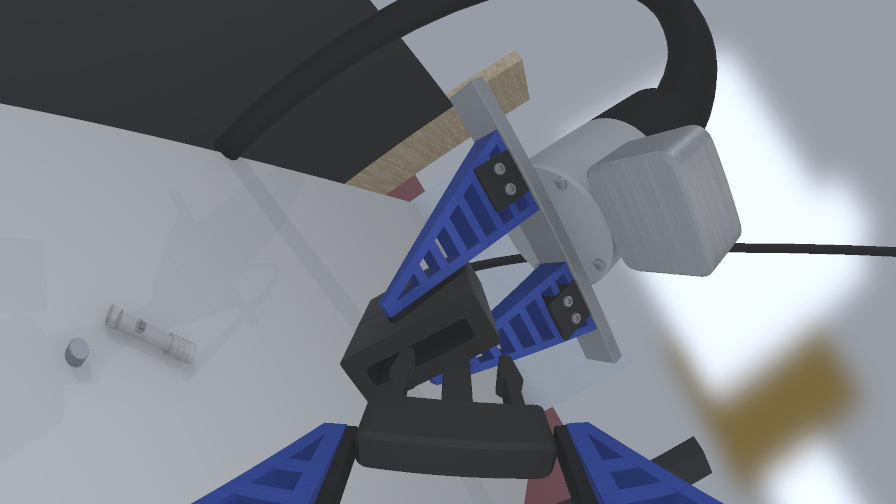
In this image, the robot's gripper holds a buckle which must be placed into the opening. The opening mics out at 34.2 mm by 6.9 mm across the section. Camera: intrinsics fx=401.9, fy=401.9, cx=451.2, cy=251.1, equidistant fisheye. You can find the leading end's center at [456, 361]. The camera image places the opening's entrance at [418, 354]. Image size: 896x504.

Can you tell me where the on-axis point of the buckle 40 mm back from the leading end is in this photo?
[456, 452]
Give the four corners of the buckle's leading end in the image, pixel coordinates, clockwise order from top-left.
[402, 346], [511, 355], [508, 374], [401, 366]
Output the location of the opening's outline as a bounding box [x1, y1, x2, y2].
[363, 317, 476, 386]
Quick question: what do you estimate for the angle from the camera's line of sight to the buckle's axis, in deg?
26°
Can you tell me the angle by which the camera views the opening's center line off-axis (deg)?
27°
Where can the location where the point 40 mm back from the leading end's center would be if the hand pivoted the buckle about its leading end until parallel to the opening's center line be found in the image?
[464, 458]
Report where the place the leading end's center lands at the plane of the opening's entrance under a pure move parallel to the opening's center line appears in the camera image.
[455, 352]
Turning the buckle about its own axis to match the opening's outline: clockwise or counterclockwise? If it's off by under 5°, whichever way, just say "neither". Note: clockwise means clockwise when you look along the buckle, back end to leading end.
Counterclockwise
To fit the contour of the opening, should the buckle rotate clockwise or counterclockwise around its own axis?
Counterclockwise
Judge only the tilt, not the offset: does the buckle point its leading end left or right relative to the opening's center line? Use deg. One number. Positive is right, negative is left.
2
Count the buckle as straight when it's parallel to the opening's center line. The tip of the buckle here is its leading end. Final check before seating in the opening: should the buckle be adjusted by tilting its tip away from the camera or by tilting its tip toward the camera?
It should be adjusted by tilting its tip 2° toward the camera.
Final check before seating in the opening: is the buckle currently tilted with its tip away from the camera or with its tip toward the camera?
It is tilted with its tip 2° away from the camera.
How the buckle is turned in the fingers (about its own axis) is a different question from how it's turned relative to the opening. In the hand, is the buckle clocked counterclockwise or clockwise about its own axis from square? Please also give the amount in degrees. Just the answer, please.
Clockwise, 5°
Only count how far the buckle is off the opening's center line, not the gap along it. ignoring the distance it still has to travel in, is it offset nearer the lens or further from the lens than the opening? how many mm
nearer the lens, 0.7 mm
